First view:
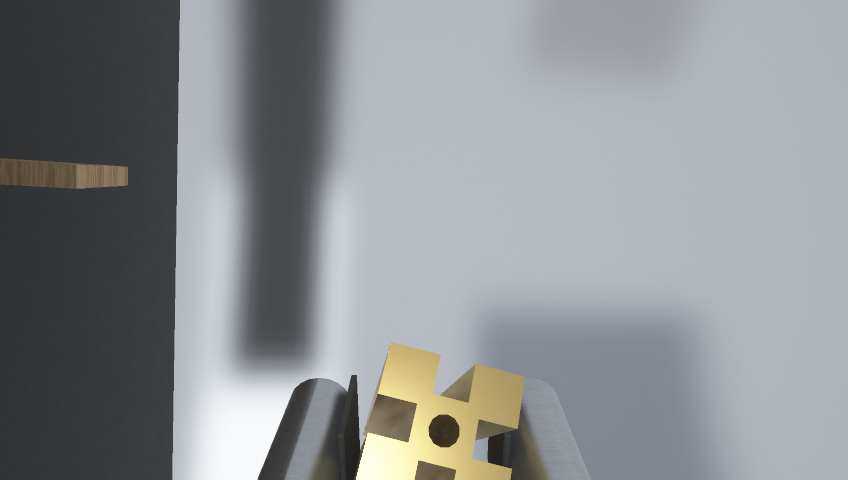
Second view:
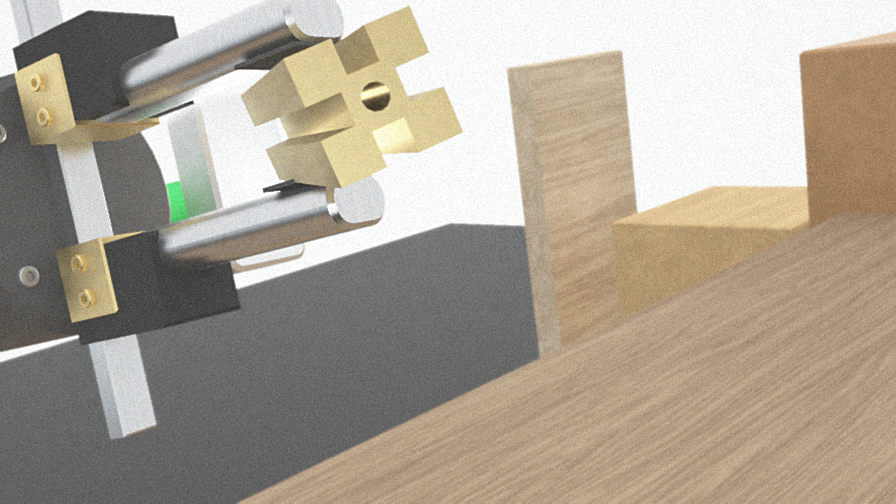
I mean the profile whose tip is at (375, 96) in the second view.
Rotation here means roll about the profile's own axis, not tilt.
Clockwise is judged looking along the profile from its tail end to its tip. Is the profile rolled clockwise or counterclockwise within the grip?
Clockwise
